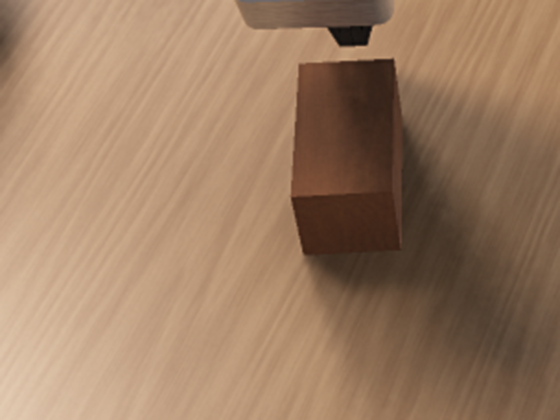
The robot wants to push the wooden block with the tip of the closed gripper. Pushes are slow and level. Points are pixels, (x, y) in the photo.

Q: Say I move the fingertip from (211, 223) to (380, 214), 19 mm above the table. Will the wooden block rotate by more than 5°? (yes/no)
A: yes
